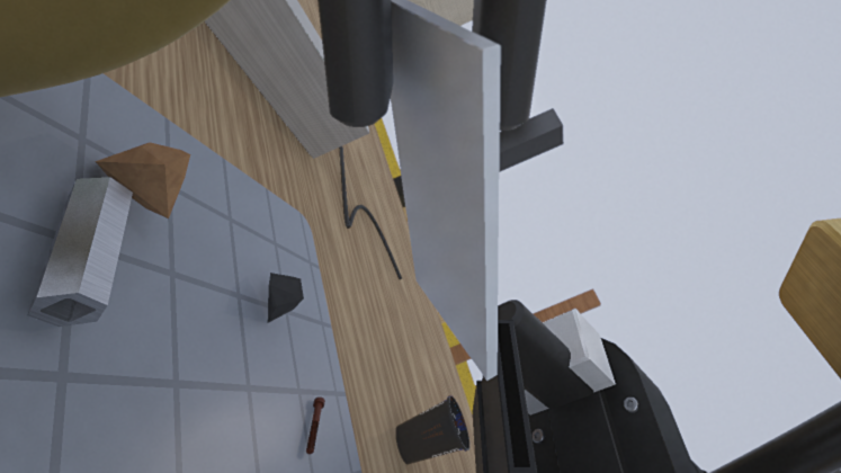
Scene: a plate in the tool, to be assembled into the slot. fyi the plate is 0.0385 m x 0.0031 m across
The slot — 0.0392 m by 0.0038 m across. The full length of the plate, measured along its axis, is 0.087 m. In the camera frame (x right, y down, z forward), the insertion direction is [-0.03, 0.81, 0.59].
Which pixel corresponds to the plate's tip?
[452, 323]
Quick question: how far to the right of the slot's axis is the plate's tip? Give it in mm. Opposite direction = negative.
-18.1
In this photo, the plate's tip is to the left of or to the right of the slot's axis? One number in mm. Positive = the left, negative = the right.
18.1
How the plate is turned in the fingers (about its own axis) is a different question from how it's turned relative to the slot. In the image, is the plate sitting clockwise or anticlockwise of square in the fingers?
anticlockwise
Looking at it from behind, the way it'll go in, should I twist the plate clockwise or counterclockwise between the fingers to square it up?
clockwise
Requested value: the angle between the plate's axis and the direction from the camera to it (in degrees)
36
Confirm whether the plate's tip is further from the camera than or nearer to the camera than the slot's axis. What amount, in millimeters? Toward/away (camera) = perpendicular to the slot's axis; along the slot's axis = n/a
11.1 mm further
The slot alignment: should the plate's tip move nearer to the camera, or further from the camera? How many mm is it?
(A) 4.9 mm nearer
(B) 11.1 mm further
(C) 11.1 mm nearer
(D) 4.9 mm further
C
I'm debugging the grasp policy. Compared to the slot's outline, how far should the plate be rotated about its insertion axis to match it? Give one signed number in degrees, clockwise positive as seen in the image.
30°
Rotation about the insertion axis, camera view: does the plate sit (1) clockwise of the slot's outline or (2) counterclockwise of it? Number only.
2
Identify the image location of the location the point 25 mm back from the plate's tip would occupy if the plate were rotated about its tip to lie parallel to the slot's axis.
[457, 262]
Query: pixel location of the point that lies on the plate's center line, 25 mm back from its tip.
[447, 261]
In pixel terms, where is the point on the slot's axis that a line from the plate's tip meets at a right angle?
[514, 372]
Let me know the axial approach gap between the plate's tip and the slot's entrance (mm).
6.5
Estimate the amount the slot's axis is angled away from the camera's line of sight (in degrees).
31
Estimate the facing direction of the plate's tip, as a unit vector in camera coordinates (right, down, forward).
[0.07, 0.81, 0.58]
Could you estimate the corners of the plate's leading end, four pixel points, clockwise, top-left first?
[416, 281], [424, 277], [497, 375], [487, 381]
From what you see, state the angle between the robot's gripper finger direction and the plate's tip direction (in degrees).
6
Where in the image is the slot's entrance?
[511, 386]
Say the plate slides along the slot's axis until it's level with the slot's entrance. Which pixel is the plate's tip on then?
[451, 337]
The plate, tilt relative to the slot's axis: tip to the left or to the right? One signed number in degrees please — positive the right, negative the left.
5
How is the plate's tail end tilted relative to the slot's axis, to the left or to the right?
Left
